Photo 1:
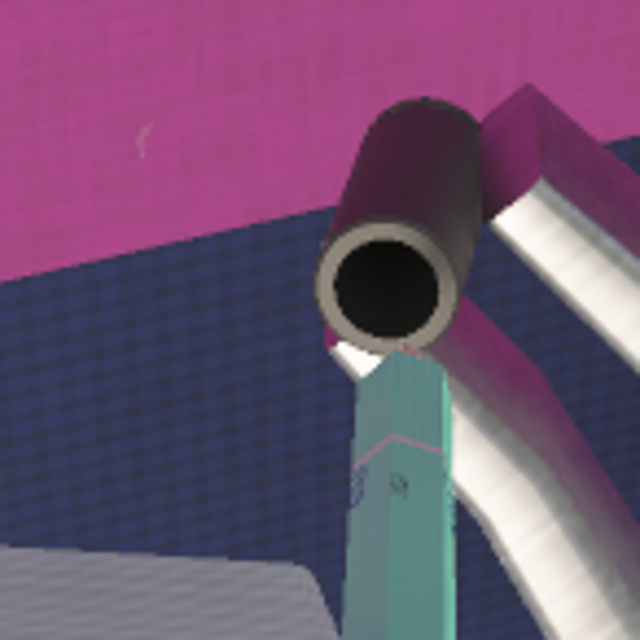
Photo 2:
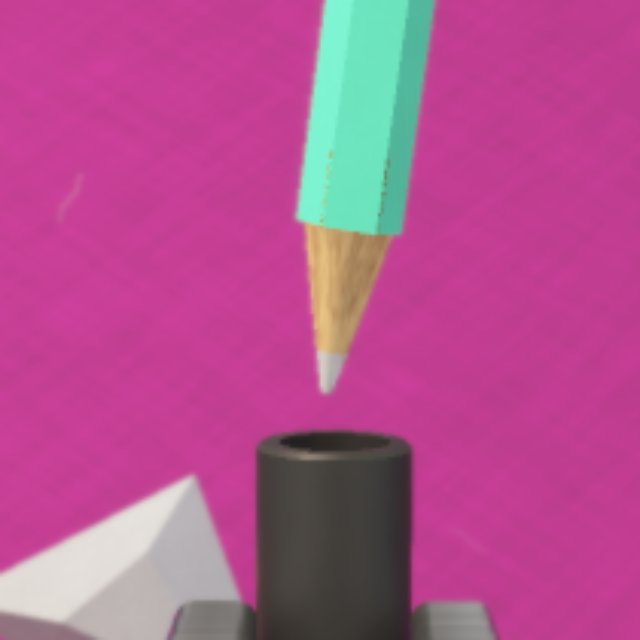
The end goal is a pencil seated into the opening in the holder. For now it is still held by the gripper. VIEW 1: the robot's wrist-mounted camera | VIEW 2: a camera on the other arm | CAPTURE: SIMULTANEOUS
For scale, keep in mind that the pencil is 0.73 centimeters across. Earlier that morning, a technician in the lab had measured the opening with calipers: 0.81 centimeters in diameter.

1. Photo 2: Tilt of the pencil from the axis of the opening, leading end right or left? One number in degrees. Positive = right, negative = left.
-8
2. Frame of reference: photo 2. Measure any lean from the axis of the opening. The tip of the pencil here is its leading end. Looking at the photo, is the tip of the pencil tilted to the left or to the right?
To the left.
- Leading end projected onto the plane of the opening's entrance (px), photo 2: (326, 450)
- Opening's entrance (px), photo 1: (386, 289)
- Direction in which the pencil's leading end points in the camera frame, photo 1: [-0.04, -0.42, 0.91]
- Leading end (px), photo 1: (406, 348)
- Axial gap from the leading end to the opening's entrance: 0.41 cm
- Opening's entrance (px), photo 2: (334, 441)
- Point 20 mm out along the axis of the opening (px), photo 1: (353, 391)
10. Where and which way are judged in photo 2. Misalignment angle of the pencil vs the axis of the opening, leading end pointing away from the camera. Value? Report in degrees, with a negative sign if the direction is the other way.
0
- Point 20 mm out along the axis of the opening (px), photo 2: (334, 158)
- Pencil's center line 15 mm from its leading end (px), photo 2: (355, 177)
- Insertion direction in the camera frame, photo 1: [0.07, -0.49, 0.87]
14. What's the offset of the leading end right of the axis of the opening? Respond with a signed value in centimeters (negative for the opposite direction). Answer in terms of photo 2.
-0.06
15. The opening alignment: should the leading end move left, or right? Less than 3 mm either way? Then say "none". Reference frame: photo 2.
none
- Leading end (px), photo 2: (326, 392)
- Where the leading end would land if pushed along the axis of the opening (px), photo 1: (412, 328)
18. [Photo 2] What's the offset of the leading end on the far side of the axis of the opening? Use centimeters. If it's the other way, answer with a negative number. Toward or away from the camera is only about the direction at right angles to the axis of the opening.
-0.36
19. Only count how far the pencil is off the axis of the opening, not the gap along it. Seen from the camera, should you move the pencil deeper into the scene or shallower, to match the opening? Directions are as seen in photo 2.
Deeper
